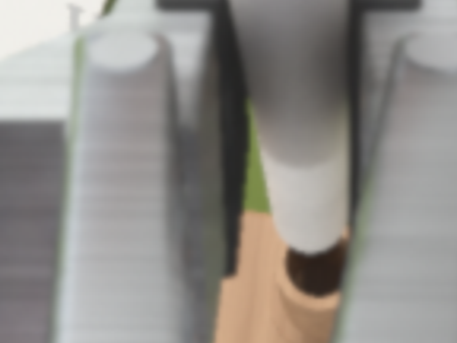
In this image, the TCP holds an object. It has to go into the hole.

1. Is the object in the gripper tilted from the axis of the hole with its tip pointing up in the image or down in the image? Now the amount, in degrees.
0.0°
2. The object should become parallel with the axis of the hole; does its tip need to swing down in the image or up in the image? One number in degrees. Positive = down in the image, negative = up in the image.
0.0
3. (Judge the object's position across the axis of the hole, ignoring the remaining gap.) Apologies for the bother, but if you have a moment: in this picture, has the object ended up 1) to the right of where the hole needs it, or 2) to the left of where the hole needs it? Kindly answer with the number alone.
2
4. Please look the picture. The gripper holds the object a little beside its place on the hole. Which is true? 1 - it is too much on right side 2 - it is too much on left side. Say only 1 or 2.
2
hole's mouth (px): (319, 262)
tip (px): (310, 214)
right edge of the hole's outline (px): (354, 261)
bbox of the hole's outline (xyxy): [284, 227, 354, 298]
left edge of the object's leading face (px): (273, 215)
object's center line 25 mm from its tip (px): (305, 160)
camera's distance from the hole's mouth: 20.9 cm
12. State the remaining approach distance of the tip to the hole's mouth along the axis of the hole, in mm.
Unclear from nearly end-on: roughly 11 to 33 mm. A side view would help.
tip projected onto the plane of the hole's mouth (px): (314, 260)
